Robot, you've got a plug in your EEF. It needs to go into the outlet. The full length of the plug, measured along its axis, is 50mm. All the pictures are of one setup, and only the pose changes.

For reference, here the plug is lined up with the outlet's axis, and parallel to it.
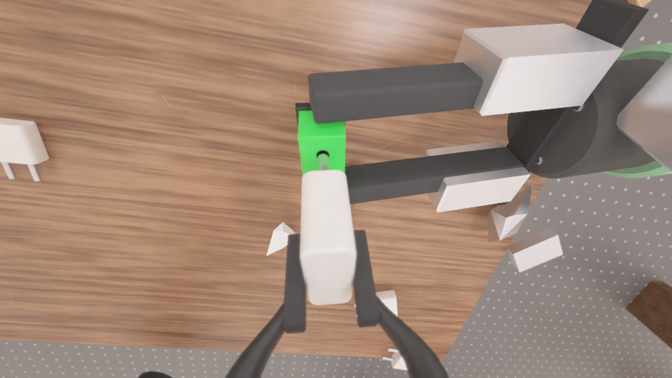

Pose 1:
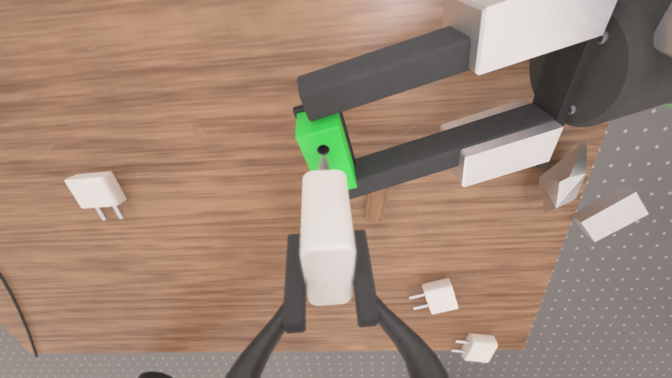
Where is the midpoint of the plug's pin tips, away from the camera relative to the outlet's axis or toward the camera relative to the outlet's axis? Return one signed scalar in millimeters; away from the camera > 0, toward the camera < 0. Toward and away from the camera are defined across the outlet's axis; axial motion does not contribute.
-0.6
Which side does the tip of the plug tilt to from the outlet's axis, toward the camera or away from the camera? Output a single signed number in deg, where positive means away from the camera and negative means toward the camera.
0
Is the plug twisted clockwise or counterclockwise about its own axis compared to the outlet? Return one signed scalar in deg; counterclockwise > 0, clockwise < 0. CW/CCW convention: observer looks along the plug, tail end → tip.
-15
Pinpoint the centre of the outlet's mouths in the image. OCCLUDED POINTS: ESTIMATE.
(329, 165)
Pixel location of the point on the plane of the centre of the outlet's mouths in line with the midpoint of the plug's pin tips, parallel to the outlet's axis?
(323, 164)

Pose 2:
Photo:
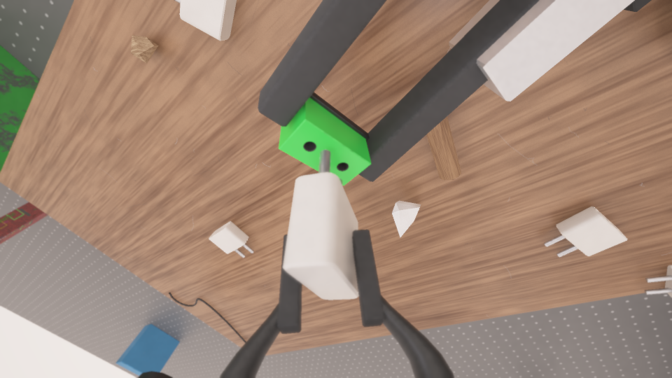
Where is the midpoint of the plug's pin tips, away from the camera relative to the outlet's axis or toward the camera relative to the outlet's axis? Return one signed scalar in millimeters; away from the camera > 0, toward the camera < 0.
0.5
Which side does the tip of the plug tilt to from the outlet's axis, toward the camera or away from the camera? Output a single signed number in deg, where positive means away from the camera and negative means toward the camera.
-8
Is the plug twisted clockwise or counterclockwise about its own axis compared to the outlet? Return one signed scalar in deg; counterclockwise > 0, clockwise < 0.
-33
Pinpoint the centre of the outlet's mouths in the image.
(327, 157)
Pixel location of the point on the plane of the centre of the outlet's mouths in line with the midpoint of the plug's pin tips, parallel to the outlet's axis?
(331, 157)

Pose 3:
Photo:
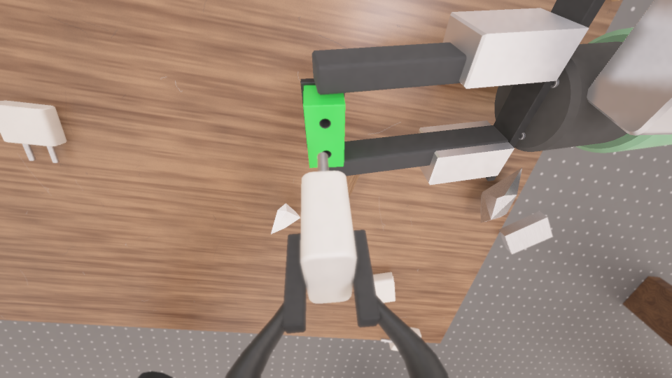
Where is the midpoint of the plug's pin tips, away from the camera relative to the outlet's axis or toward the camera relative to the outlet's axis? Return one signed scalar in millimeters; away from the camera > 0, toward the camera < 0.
-0.9
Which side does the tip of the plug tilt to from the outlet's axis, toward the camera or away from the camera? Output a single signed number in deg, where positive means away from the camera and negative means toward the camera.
-3
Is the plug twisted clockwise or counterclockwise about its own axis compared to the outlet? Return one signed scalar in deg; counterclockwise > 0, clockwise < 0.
0
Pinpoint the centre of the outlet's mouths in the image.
(325, 139)
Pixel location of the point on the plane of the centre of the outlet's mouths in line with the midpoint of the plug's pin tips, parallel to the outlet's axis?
(321, 138)

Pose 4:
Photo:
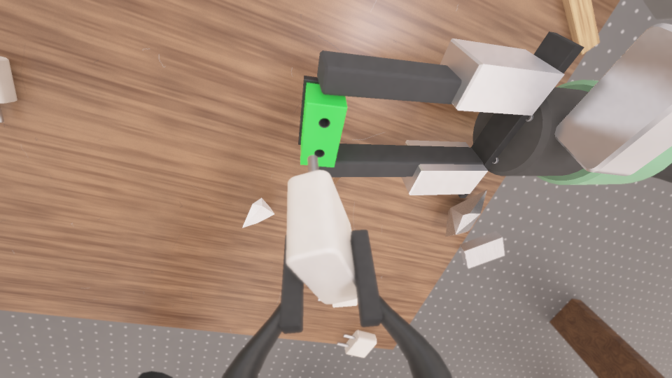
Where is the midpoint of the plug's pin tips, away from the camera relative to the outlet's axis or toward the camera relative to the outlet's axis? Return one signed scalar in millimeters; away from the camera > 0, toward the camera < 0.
-0.3
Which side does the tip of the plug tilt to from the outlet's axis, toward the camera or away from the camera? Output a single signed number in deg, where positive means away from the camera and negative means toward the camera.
-1
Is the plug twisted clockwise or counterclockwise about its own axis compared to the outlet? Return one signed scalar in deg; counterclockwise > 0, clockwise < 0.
25
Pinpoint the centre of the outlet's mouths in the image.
(321, 139)
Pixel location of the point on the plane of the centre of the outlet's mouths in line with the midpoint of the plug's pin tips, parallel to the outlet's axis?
(318, 138)

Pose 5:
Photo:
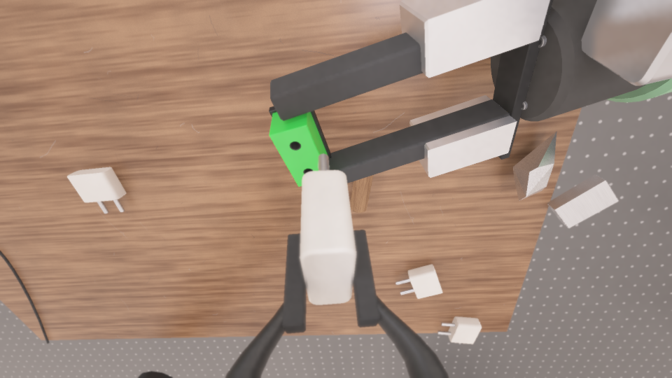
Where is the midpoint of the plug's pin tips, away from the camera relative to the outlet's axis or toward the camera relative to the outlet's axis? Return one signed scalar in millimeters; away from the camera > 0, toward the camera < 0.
-10.4
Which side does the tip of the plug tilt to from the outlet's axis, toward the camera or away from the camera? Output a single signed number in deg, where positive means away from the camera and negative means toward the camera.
0
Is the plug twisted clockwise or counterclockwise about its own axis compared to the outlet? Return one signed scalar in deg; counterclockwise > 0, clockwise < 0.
-15
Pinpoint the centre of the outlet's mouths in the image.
(302, 159)
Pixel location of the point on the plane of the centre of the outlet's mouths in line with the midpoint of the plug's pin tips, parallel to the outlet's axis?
(322, 143)

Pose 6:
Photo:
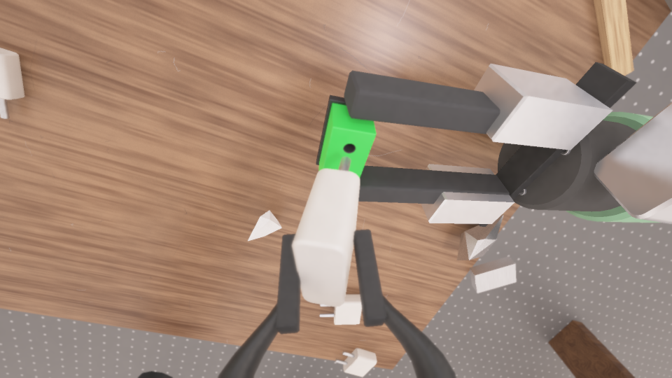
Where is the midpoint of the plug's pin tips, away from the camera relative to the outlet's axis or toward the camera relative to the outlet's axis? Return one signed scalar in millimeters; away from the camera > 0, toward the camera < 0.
-0.1
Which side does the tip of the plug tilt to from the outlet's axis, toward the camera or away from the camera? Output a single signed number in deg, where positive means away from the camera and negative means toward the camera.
3
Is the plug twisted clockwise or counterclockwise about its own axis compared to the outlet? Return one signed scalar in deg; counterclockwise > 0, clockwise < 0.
12
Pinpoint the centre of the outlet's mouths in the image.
(344, 164)
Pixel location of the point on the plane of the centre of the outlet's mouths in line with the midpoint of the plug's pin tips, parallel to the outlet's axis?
(344, 164)

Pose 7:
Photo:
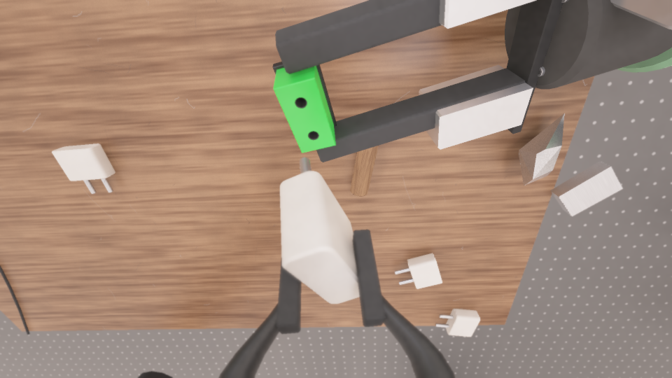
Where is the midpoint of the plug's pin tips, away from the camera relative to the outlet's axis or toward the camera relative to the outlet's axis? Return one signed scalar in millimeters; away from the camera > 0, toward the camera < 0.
10.1
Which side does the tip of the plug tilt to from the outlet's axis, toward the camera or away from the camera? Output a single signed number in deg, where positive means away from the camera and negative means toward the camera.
1
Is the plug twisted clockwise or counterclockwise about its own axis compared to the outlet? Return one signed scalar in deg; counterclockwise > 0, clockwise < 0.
7
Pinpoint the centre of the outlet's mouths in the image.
(307, 120)
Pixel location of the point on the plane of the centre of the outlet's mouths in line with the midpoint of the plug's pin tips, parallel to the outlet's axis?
(313, 137)
